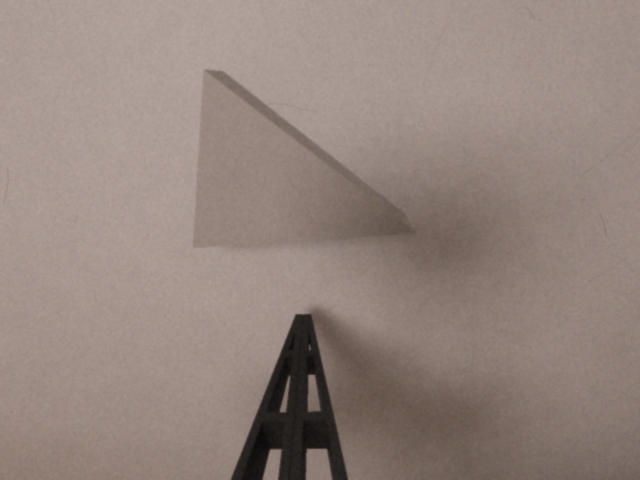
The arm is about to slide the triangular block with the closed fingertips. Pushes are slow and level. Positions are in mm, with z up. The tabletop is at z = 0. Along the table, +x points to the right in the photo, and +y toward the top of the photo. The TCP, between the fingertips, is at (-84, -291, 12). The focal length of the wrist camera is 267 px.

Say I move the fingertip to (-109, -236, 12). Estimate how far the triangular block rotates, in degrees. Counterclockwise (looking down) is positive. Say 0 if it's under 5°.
-22

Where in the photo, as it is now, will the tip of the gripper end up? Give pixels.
(228, 212)

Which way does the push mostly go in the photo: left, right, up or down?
up

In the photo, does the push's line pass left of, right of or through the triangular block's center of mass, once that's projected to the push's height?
Left of it

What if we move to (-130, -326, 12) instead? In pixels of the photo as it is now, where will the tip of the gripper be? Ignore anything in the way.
(219, 364)
